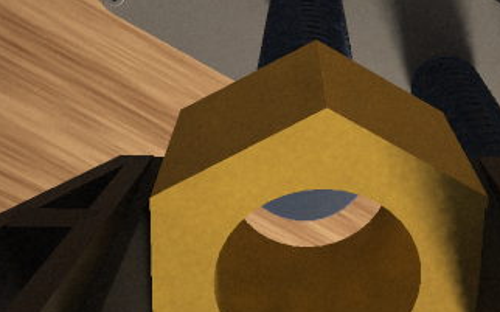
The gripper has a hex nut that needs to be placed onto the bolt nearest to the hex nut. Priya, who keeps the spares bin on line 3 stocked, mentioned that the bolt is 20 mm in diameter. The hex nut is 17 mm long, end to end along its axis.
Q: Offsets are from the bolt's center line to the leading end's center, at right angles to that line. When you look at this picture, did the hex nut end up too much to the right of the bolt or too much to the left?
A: right
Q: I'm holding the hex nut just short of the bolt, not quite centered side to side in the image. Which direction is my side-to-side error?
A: Rightward.
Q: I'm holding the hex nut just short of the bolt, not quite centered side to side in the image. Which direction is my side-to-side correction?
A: Leftward.
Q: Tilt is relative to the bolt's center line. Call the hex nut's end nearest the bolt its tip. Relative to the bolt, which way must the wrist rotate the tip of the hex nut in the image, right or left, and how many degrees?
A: Right, 3 degrees
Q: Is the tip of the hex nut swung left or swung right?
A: It's swung left.
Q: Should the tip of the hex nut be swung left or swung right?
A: It should be swung right.
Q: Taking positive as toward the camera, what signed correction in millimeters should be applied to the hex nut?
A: -6.0 mm
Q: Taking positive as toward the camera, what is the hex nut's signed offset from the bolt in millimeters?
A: +6.0 mm
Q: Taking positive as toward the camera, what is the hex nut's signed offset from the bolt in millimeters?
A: +6.0 mm
